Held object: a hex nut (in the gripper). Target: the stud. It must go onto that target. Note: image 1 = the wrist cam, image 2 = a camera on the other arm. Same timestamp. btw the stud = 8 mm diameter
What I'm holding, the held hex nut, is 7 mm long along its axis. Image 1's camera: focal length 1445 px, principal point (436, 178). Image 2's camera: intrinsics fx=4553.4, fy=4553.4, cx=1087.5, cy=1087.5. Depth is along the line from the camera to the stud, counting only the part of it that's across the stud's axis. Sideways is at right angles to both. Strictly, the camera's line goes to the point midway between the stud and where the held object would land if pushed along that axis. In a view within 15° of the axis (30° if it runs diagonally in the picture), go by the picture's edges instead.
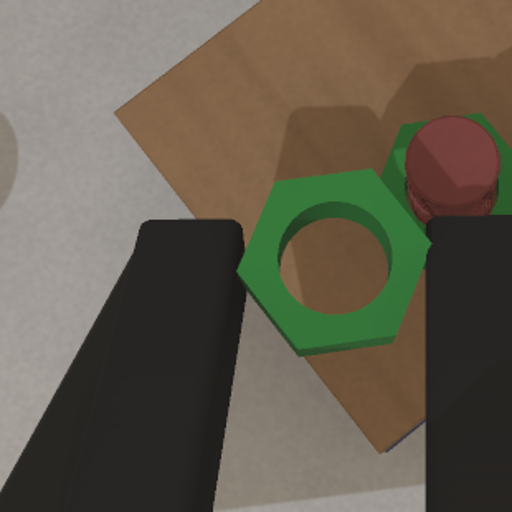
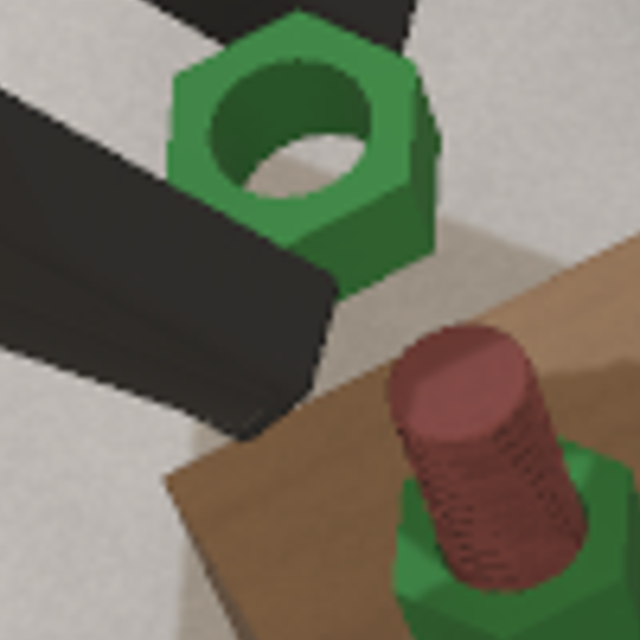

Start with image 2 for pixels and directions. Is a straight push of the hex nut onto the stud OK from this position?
Not yet. Tilt the hex nut's tail end 6 degrees away from the camera, pivoting on its leading end. Shift the hex nut 3.5 mm right and 12.8 mm toward the camera. Then guide it straight on.
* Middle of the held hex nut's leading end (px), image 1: (334, 270)
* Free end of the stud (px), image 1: (452, 160)
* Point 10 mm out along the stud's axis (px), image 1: (453, 137)
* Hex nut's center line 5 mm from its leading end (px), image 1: (334, 261)
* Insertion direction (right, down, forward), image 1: [0.01, 0.17, 0.99]
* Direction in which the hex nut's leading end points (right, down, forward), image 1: [-0.08, 0.21, 0.97]
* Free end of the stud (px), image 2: (457, 379)
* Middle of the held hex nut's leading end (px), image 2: (319, 203)
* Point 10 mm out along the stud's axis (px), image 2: (413, 257)
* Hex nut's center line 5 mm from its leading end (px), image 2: (298, 147)
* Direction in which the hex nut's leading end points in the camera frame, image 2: [0.07, 0.40, 0.91]
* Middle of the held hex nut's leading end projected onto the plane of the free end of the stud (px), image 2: (329, 227)
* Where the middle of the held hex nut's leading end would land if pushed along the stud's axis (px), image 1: (336, 273)

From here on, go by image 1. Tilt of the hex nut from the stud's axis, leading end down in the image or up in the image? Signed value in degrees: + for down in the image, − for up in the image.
3

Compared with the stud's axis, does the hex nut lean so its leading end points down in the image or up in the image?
Down

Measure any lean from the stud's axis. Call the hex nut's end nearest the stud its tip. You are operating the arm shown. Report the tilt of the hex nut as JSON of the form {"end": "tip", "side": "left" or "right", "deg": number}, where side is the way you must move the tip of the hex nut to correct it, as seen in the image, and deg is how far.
{"end": "tip", "side": "right", "deg": 5}

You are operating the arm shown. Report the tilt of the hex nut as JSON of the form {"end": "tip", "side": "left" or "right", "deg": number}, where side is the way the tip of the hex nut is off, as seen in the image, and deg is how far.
{"end": "tip", "side": "left", "deg": 5}
